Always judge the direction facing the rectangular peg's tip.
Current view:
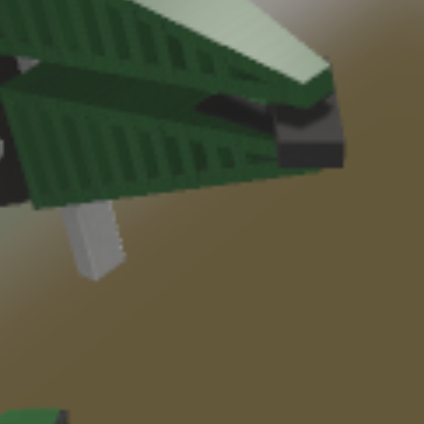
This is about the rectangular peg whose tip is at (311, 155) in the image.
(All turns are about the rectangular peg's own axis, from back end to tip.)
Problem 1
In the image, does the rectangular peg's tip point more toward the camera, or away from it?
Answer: toward
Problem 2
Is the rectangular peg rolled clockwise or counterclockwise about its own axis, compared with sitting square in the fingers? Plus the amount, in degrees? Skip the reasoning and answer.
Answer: clockwise, 10°
